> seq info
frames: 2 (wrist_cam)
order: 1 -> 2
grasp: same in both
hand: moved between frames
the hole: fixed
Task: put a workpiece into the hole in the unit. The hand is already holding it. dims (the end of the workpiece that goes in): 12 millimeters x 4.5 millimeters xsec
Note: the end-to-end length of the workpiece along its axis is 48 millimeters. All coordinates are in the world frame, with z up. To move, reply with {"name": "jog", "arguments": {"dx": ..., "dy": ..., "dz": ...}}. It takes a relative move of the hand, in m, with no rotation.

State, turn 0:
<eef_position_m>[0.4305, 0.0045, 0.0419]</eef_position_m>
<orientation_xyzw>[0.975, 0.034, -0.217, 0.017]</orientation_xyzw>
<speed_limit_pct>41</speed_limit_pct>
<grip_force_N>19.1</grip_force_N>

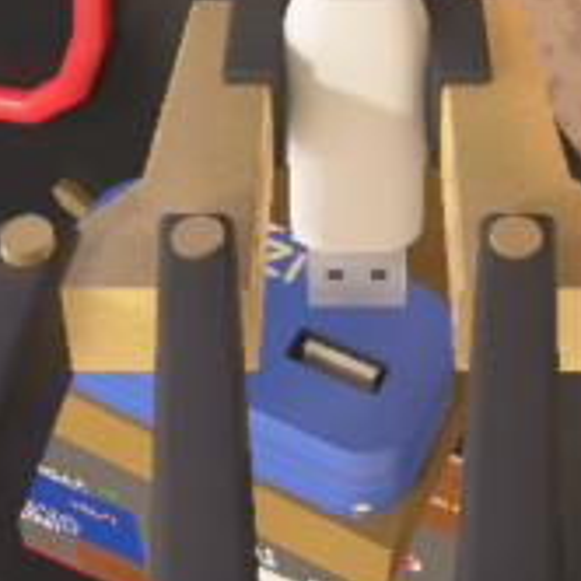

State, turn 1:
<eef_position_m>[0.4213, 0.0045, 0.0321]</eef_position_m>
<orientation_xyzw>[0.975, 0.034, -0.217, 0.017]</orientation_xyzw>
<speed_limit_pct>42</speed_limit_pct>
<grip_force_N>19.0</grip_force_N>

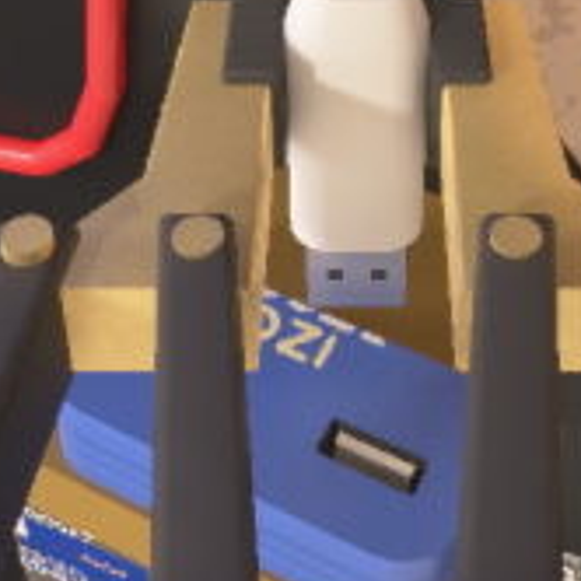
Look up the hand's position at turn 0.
[0.4305, 0.0045, 0.0419]
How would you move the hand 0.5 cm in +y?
{"name": "jog", "arguments": {"dx": 0.0000, "dy": 0.0050, "dz": 0.0000}}
